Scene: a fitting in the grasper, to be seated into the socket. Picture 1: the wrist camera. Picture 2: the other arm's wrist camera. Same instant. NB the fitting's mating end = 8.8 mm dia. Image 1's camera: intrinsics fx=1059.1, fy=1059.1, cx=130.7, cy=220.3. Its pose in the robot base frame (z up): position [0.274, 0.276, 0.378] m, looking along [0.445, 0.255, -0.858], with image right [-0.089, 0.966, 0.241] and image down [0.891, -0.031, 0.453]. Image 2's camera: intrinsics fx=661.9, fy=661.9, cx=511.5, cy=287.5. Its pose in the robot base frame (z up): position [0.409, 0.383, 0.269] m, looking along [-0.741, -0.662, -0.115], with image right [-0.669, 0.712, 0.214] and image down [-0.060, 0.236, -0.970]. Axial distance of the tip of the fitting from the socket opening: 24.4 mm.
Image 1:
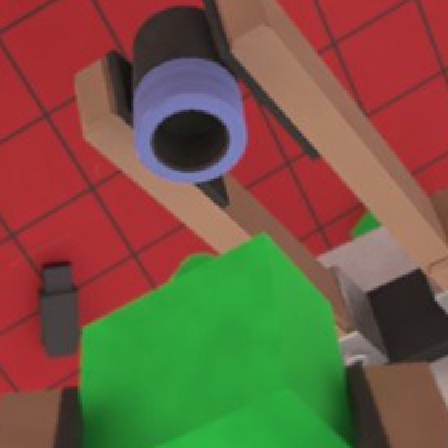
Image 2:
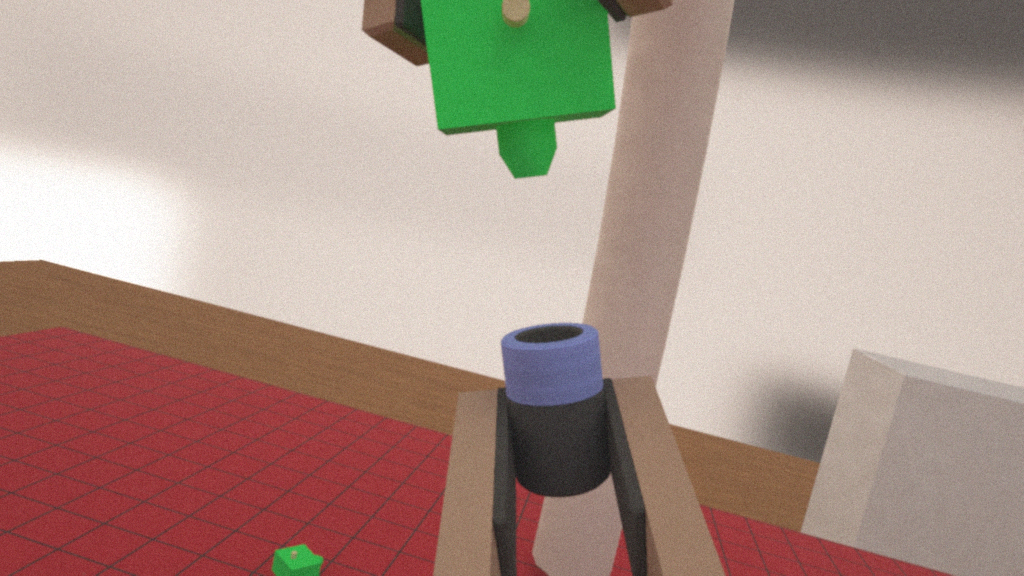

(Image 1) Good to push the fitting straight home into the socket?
Yes. It's lined up and straight, so guide it straight in.
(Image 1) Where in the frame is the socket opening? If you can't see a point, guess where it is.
(190, 141)
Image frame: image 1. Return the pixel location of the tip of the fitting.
(201, 268)
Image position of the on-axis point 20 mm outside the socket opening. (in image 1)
(199, 240)
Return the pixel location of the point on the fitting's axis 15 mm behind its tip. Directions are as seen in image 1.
(209, 364)
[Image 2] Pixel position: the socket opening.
(548, 333)
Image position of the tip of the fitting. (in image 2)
(530, 177)
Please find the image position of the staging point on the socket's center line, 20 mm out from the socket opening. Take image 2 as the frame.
(535, 206)
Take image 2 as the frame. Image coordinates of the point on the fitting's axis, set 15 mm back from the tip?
(519, 73)
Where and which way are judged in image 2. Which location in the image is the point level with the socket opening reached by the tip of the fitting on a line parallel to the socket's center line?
(547, 334)
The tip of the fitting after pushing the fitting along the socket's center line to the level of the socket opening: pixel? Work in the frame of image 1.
(190, 144)
